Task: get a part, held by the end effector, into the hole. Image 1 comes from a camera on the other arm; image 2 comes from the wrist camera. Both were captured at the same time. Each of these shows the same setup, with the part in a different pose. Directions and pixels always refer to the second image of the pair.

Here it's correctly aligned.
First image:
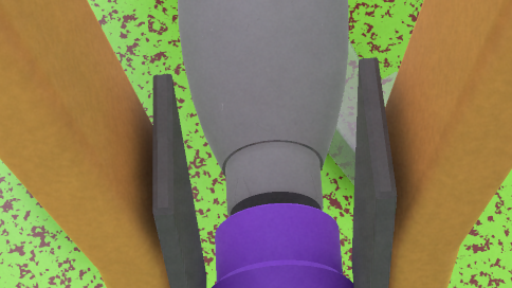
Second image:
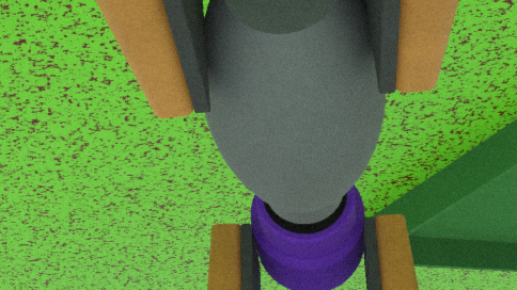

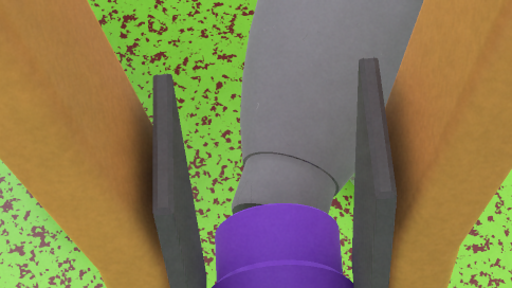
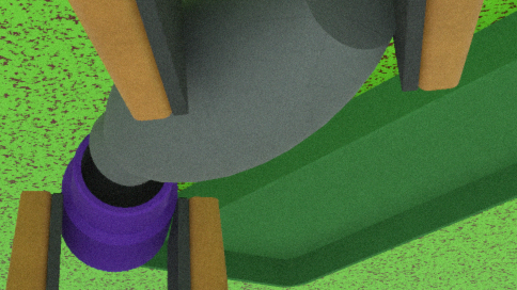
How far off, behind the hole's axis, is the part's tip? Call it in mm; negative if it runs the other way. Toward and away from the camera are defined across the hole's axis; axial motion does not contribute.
+2
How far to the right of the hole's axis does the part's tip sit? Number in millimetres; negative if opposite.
0
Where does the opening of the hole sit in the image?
(124, 166)
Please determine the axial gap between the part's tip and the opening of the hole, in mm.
2
